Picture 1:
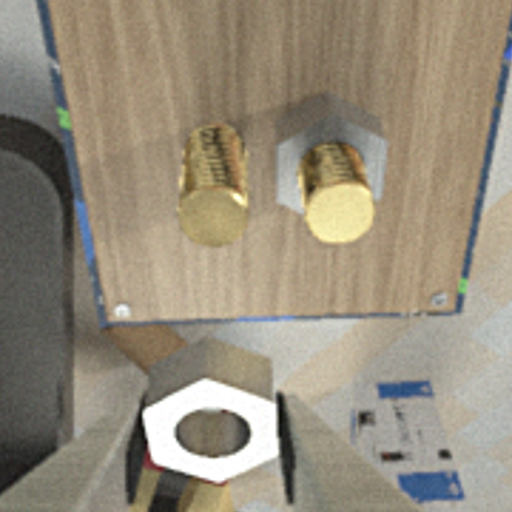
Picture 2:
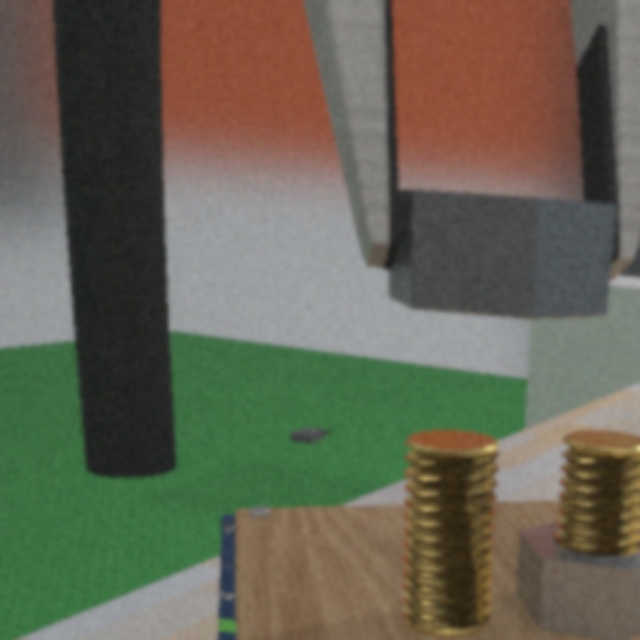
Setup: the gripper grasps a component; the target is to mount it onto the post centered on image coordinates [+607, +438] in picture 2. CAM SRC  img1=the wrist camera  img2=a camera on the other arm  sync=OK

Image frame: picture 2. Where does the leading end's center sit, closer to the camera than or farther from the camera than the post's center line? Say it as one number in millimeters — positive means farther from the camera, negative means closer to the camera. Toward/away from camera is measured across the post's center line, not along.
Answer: -35.1
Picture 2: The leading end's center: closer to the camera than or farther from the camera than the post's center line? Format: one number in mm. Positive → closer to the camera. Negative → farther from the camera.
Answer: 35.1
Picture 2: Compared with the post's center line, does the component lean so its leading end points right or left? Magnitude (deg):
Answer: 0°
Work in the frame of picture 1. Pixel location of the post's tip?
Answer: [340, 214]
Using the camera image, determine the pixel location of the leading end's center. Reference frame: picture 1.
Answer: [213, 386]
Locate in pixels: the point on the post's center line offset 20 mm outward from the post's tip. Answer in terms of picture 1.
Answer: [352, 267]
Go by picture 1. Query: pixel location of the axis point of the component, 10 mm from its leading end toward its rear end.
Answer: [212, 420]
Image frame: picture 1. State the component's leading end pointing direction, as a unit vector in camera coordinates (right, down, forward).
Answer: [0.00, -0.63, 0.78]
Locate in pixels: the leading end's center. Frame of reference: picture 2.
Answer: [495, 307]
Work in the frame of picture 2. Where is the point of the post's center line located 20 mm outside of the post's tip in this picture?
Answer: [617, 323]
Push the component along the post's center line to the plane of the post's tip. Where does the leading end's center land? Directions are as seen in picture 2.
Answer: [486, 484]
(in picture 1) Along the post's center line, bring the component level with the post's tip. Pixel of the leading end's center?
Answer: [215, 315]
